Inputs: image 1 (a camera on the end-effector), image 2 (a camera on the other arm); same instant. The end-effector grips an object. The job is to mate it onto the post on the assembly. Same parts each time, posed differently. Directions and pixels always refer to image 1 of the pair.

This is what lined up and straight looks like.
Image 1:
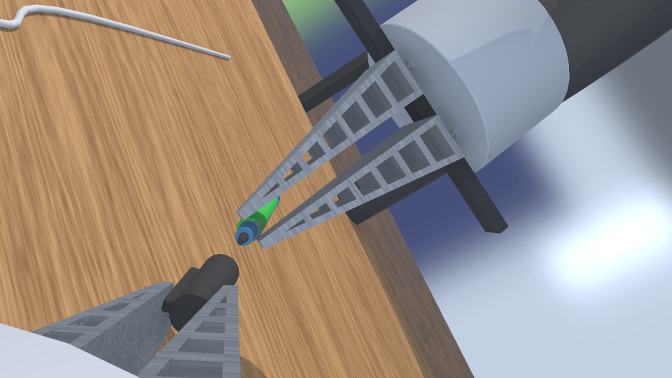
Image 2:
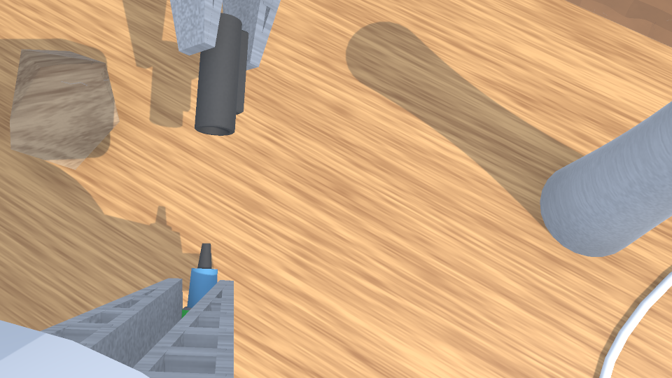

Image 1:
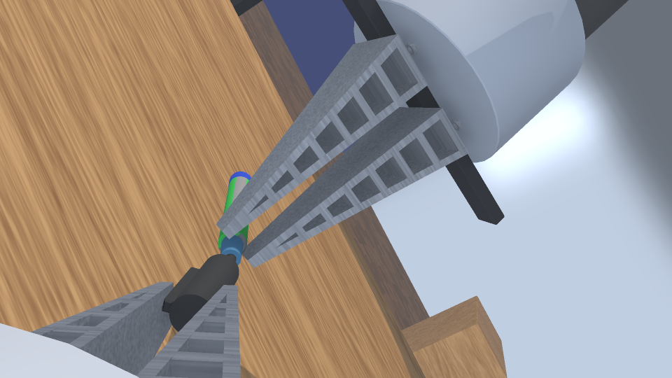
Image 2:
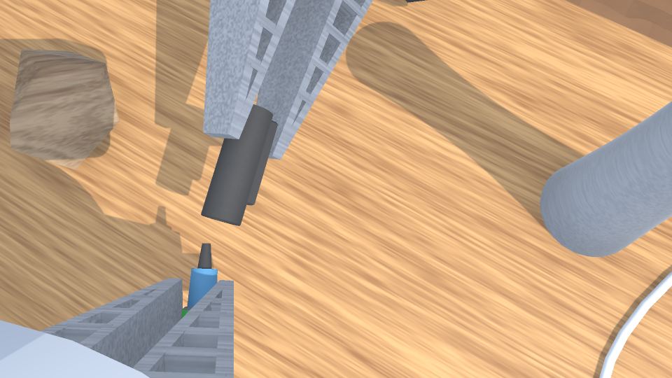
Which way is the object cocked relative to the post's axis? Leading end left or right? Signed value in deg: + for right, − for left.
9

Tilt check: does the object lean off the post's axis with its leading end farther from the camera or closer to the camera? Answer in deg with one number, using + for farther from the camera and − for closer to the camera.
9

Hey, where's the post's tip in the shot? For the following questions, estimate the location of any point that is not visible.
[229, 269]

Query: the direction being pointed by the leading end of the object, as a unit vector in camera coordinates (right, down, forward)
[0.02, -0.18, 0.98]

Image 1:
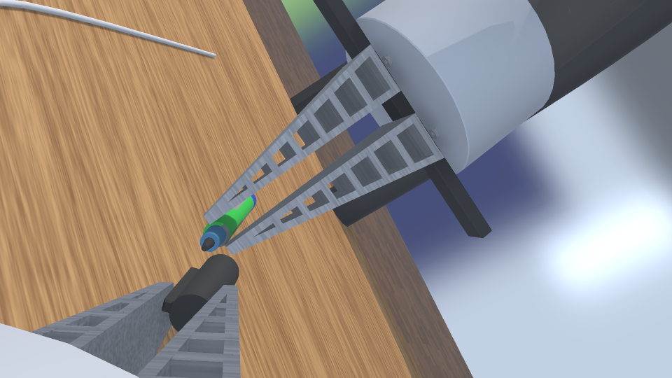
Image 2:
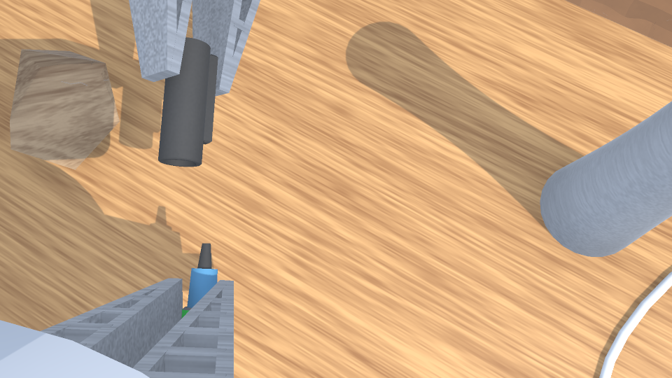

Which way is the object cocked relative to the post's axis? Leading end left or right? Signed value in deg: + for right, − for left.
0

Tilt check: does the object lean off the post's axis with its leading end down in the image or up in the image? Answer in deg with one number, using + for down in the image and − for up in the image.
0

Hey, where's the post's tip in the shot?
[204, 248]

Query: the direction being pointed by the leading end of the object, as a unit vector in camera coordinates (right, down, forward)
[0.02, -0.18, 0.98]

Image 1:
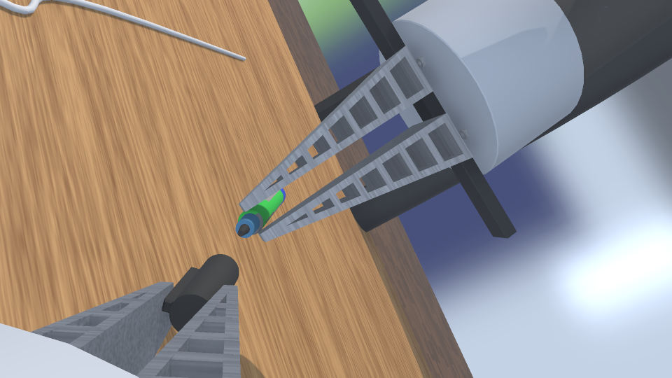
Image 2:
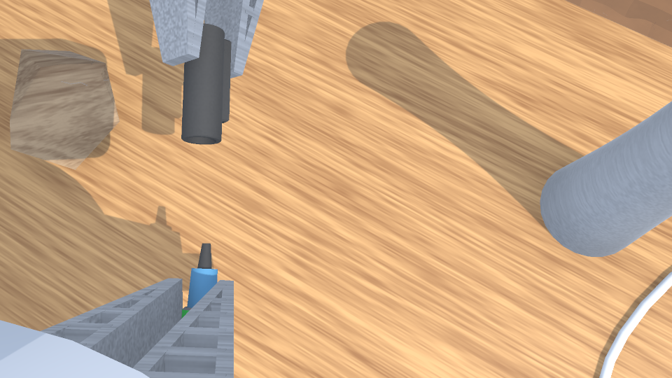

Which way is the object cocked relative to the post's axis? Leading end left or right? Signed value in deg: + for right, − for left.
-2

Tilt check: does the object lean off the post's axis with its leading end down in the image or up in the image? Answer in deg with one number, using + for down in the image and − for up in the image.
-1

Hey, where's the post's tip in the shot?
[240, 233]

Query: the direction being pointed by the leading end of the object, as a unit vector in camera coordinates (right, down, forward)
[0.02, -0.18, 0.98]
